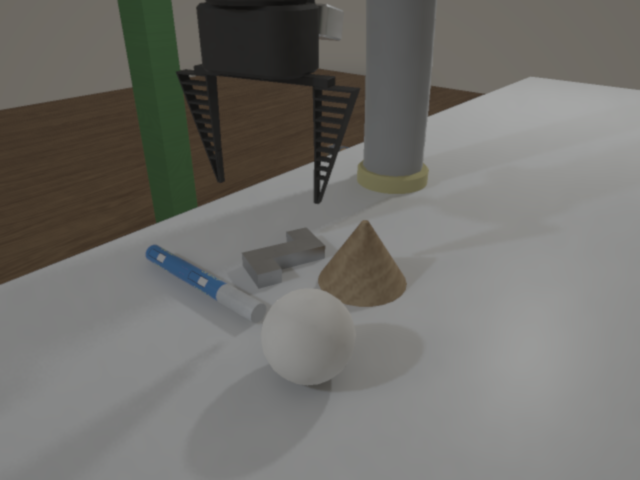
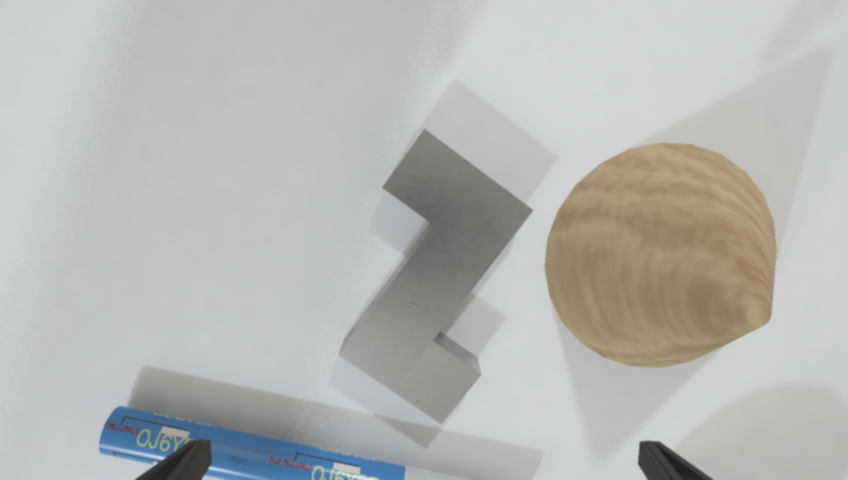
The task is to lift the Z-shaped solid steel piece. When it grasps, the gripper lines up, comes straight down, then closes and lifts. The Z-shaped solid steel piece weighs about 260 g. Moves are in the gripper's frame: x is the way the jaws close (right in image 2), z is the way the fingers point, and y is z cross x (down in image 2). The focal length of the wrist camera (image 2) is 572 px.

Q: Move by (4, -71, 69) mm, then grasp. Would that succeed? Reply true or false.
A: false

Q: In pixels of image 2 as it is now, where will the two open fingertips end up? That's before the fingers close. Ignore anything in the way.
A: (291, 111) and (585, 111)

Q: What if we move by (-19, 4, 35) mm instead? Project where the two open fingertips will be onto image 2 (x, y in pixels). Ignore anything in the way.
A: (191, 391) and (519, 392)
